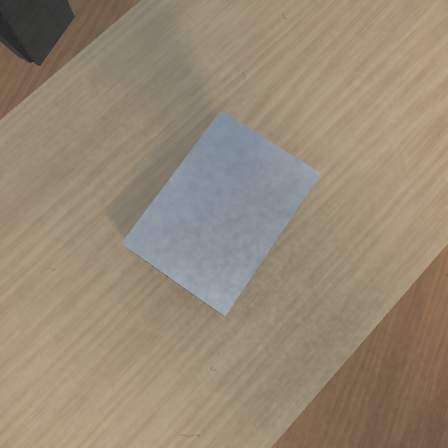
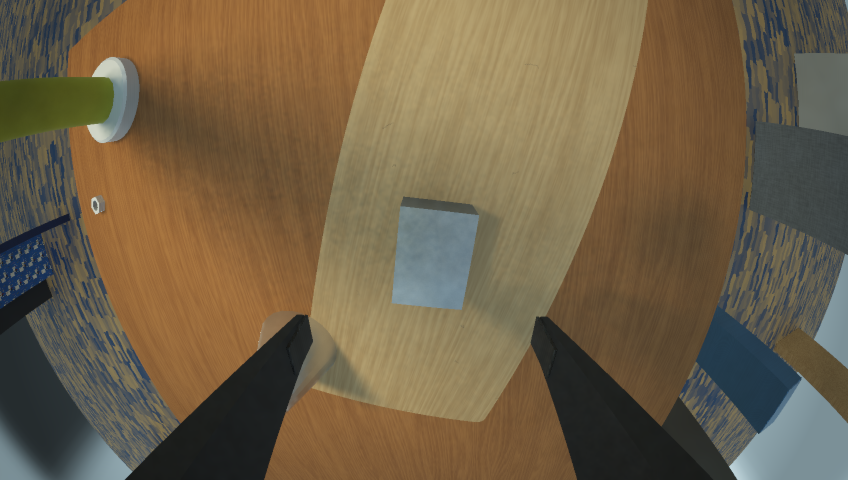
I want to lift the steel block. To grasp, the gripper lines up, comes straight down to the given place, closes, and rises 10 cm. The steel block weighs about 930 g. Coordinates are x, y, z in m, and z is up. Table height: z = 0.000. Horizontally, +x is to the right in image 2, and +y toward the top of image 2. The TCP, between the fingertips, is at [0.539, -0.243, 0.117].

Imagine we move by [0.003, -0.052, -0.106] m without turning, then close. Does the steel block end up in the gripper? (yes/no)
no

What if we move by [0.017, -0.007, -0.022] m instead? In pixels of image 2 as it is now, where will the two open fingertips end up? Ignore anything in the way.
[356, 317] and [547, 315]

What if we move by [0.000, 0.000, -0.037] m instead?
[331, 290] and [513, 291]

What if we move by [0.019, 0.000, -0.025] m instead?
[361, 301] and [552, 300]

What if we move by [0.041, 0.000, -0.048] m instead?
[404, 282] and [570, 280]

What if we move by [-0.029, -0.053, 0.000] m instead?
[281, 397] and [462, 408]

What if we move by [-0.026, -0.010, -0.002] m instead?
[268, 338] and [475, 347]

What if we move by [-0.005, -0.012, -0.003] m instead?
[307, 343] and [517, 346]

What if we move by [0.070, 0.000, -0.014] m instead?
[461, 314] and [635, 304]
